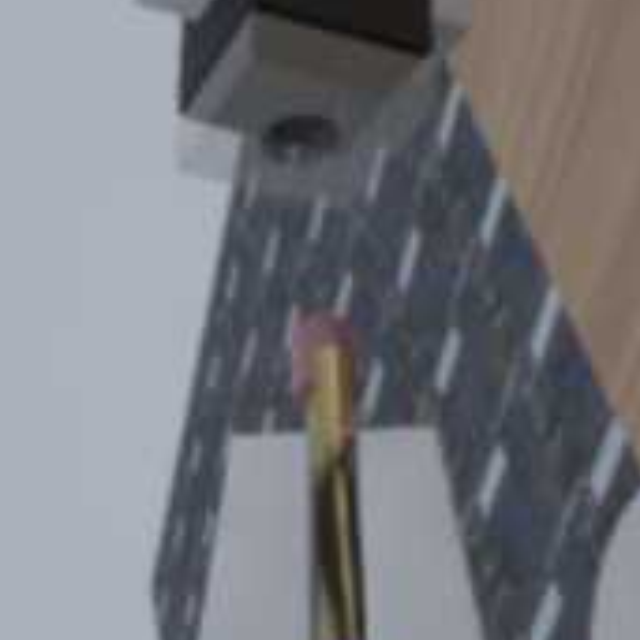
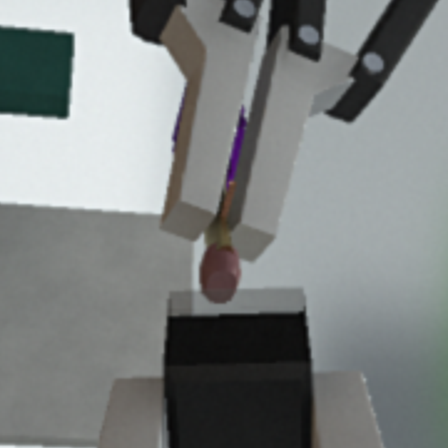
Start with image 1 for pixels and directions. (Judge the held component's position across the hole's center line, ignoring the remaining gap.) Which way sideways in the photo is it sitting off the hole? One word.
right
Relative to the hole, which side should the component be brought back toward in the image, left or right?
Left
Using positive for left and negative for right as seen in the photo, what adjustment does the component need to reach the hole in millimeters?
+3 mm
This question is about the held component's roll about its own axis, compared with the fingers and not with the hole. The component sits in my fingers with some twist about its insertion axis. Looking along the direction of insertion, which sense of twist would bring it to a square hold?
Counterclockwise
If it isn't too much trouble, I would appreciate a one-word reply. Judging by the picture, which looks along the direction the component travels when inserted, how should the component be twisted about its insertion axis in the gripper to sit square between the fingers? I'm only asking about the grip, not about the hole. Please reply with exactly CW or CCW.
CCW
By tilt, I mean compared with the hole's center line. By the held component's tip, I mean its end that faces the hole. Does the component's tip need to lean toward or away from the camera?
It needs to lean toward the camera.
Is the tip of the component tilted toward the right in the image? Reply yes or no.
no
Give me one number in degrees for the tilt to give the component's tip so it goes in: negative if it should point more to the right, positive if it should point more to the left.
-4.0°
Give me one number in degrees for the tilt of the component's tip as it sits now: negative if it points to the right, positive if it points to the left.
+4.0°
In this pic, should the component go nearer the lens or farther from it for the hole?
Nearer
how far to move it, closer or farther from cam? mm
closer, 1 mm
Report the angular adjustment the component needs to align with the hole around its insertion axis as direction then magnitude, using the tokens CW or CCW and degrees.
CW 16.8
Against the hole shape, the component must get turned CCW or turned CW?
CW
